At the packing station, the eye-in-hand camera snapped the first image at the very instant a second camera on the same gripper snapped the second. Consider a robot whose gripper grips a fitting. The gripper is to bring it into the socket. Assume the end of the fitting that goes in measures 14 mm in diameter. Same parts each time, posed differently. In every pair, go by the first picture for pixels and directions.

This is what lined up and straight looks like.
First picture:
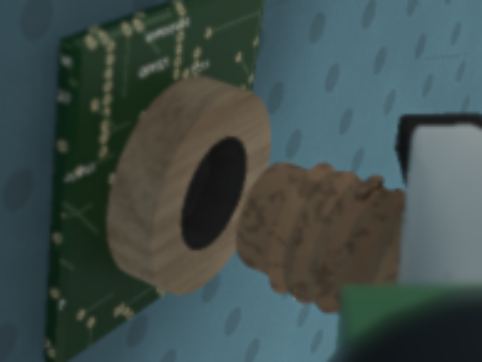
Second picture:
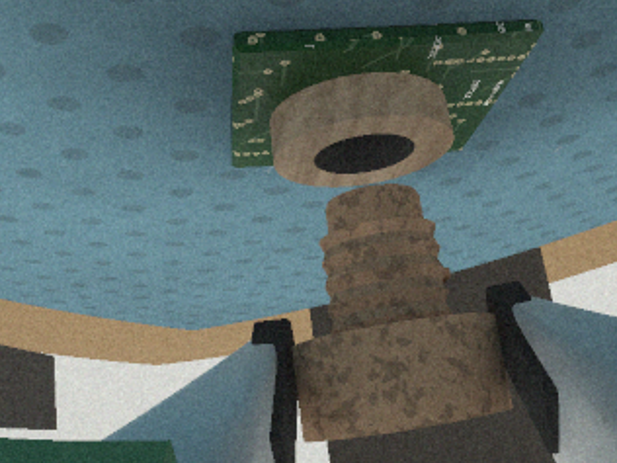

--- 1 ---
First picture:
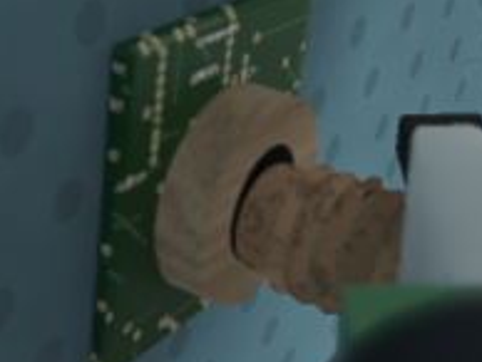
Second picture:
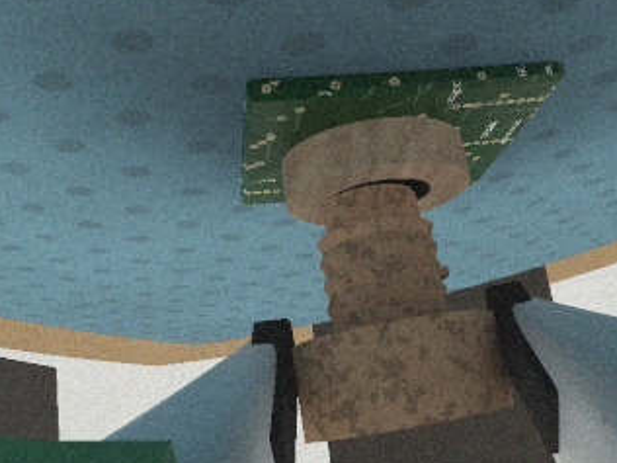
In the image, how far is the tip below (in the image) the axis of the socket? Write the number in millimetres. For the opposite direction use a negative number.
+1.3
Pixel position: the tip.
[264, 214]

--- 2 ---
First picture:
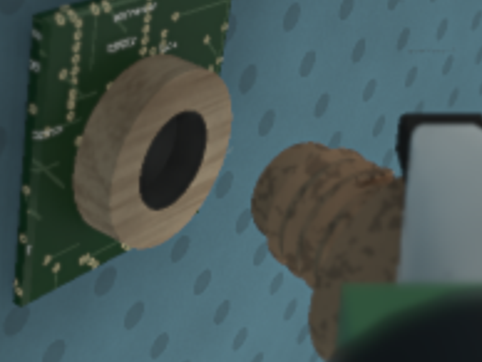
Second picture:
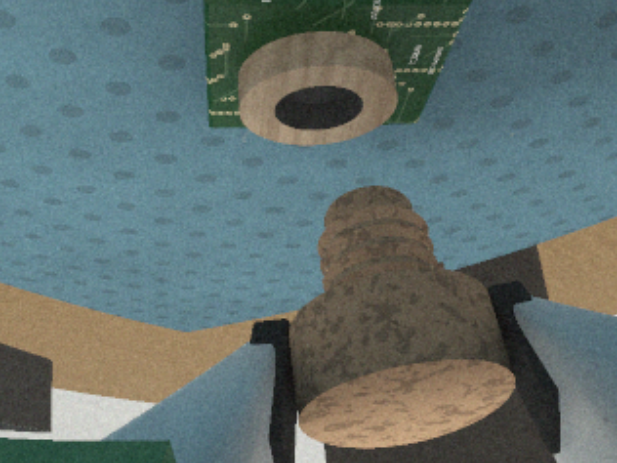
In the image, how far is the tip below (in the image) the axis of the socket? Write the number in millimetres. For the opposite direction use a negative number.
-3.4
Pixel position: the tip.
[291, 188]

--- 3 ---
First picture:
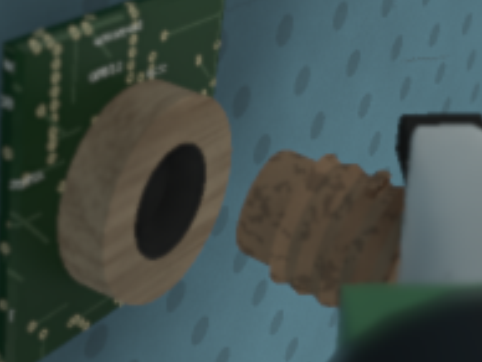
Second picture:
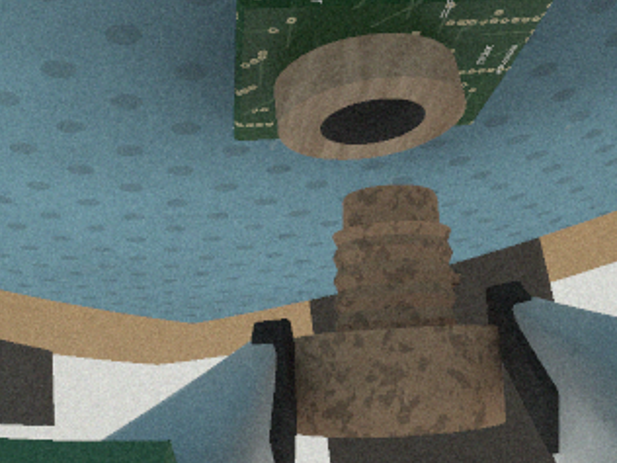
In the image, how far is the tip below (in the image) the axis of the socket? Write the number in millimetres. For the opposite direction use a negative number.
-4.3
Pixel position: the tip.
[263, 200]

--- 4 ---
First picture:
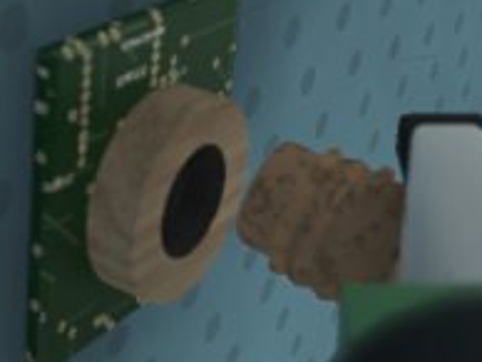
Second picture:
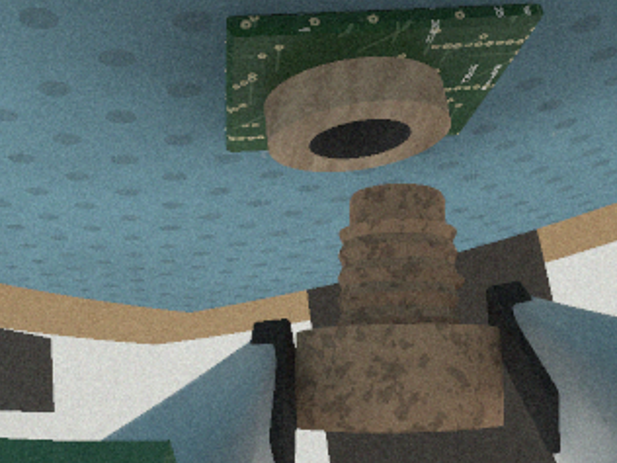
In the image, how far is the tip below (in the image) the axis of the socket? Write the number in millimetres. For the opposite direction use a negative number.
-4.3
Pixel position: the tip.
[265, 190]
